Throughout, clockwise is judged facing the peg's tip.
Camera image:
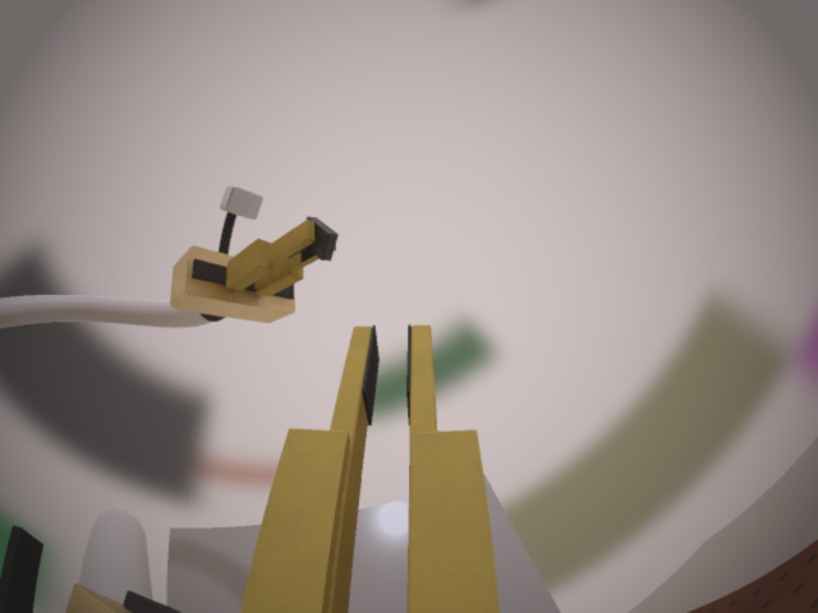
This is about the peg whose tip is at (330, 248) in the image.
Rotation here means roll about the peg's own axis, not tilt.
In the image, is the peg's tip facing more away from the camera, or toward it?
Toward

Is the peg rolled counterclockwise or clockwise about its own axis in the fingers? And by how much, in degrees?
16° counterclockwise

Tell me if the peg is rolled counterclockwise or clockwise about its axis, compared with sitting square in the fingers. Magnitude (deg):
16° counterclockwise
